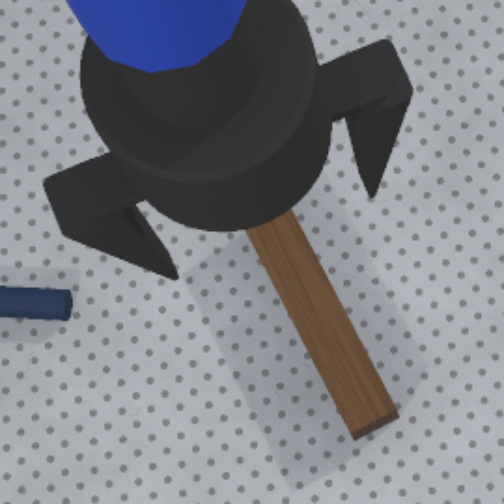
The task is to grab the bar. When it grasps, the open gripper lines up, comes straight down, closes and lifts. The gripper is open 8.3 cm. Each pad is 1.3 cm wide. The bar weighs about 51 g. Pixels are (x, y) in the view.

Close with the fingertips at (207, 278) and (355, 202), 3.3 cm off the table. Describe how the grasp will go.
The fingers miss it, and close on air.
